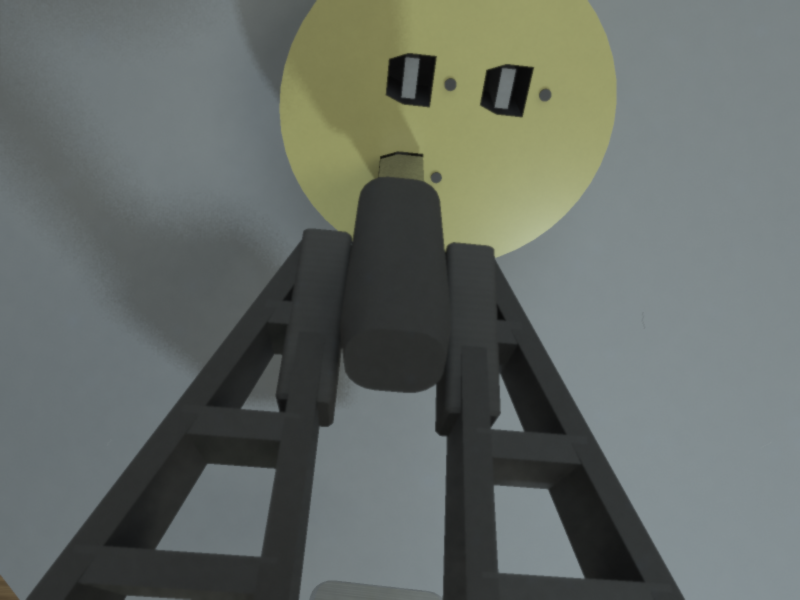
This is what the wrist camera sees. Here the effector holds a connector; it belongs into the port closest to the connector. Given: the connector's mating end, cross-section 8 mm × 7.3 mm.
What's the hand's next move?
It's lined up and straight, so push it straight in.
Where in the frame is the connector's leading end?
x=399, y=175
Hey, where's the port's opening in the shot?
x=399, y=173
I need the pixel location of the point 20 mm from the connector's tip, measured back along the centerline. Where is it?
x=398, y=232
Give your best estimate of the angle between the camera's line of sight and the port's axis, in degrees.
24
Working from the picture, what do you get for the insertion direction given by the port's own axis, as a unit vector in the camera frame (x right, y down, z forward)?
[0.01, -0.59, 0.80]
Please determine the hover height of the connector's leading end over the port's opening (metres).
0.0011
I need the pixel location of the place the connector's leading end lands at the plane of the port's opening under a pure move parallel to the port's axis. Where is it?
x=399, y=172
